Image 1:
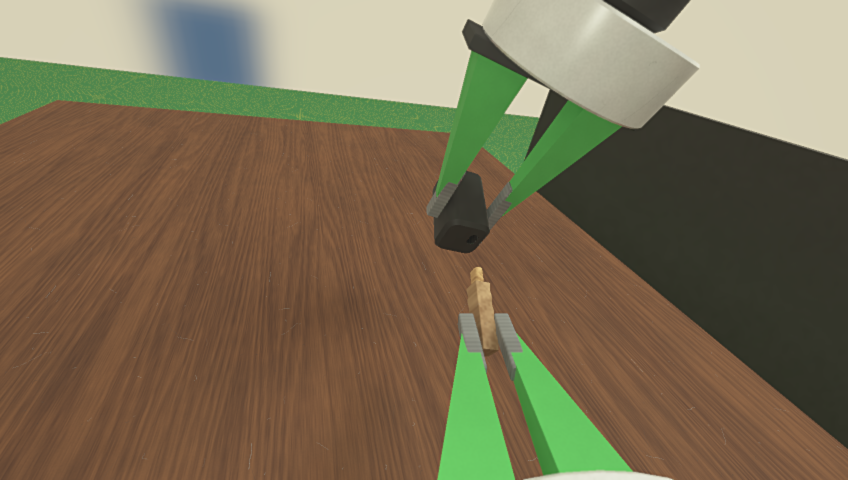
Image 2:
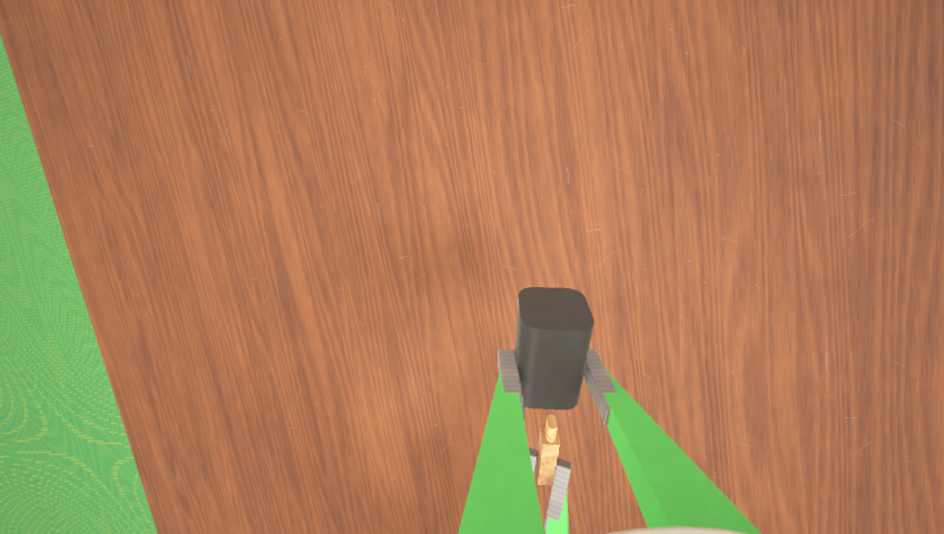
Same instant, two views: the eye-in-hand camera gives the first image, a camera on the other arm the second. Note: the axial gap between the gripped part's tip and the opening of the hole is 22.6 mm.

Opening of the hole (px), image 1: [472, 239]
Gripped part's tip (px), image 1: [475, 270]
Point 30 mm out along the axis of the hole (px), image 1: [477, 282]
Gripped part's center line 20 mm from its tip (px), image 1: [479, 302]
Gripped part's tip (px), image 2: [552, 421]
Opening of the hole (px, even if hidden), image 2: [556, 390]
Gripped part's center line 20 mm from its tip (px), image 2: [548, 446]
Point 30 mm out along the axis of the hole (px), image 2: [550, 431]
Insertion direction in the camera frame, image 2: [-0.01, -0.87, -0.49]
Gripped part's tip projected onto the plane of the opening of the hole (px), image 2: [556, 390]
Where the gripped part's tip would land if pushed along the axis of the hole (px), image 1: [472, 239]
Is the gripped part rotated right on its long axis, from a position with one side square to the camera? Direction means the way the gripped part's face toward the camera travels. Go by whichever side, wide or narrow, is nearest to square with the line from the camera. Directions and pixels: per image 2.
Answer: Yes
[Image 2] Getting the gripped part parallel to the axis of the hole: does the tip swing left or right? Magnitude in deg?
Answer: 0 deg
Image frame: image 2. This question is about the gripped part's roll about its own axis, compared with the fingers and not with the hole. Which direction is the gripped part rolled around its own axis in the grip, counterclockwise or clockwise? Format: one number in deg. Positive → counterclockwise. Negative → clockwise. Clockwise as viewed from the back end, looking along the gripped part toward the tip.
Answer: -19
